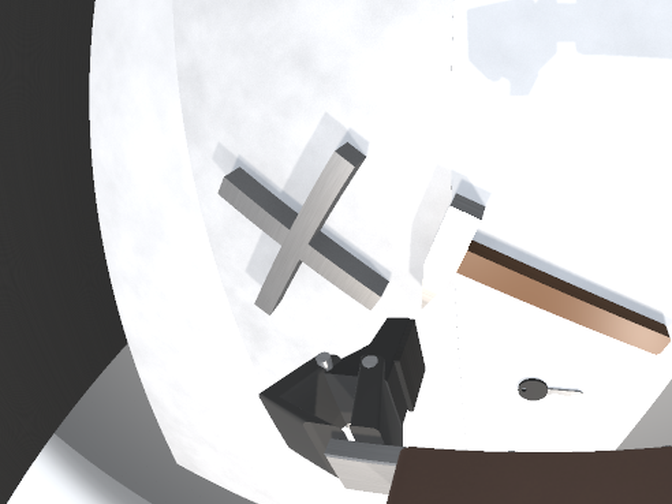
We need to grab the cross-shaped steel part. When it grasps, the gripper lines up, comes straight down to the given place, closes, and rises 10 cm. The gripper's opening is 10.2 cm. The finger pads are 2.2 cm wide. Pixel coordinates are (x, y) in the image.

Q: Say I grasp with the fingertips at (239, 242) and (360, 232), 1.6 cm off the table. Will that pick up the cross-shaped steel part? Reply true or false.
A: true
